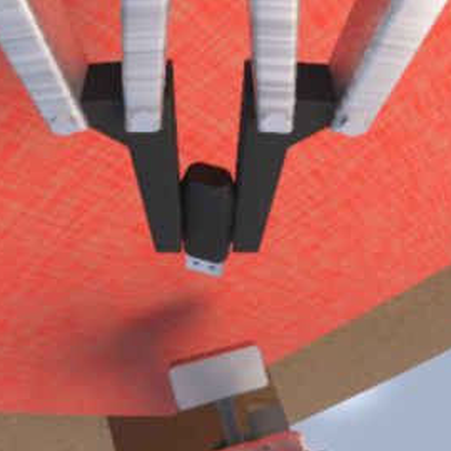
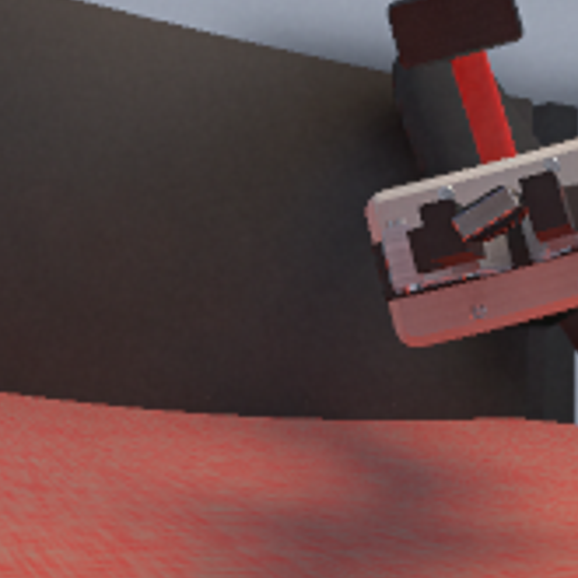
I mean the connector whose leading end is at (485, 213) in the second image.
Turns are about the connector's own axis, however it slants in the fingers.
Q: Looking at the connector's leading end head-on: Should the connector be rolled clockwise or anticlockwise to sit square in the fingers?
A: clockwise
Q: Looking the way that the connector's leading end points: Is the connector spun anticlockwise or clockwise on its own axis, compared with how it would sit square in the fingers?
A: clockwise
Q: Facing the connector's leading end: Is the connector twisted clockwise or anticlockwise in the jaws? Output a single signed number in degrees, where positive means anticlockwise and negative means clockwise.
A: +17
